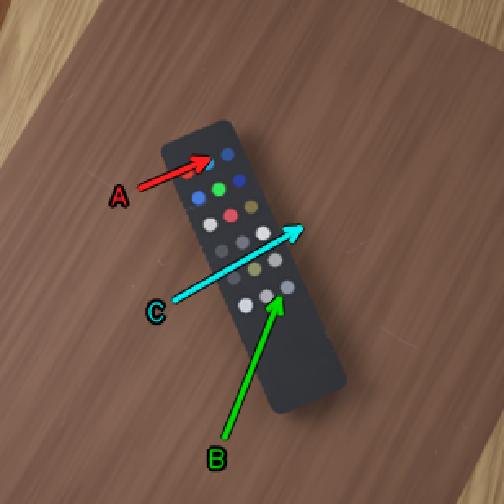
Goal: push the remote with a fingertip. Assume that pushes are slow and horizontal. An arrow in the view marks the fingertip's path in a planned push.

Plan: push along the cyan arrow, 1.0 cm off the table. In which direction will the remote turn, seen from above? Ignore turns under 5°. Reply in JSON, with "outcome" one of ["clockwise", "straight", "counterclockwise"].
{"outcome": "clockwise"}
